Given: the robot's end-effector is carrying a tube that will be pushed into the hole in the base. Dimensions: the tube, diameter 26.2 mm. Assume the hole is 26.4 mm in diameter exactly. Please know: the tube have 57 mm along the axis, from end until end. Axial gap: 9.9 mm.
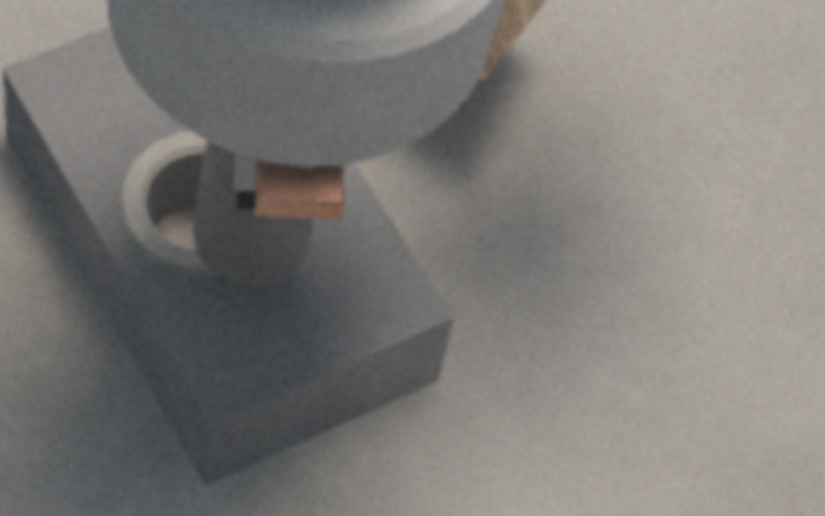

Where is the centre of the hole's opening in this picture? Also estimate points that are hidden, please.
(204, 198)
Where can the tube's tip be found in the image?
(251, 233)
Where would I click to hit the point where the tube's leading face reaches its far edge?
(255, 184)
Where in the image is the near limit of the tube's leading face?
(247, 284)
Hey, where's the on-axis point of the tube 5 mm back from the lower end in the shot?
(253, 222)
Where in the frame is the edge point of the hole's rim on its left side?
(146, 193)
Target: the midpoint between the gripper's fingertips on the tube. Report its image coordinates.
(273, 146)
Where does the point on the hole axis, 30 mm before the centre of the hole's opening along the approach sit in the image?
(209, 125)
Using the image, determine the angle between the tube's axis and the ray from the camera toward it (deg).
31
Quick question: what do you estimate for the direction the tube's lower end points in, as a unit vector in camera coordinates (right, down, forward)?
[-0.10, 0.48, 0.87]
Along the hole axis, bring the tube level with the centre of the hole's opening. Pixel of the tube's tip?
(249, 256)
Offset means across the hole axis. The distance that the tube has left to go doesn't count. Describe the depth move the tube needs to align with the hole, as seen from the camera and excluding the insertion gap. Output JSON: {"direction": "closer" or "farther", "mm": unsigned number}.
{"direction": "farther", "mm": 14.4}
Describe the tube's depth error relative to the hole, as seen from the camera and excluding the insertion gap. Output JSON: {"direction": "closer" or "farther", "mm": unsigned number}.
{"direction": "closer", "mm": 14.4}
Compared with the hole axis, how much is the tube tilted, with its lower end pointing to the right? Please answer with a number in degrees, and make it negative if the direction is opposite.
-2
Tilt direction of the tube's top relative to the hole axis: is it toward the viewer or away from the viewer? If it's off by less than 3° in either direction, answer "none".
none
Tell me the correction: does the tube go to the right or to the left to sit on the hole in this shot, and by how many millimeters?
To the left, 11.3 millimeters
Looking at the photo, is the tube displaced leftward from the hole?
No
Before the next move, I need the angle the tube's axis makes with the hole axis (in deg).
2
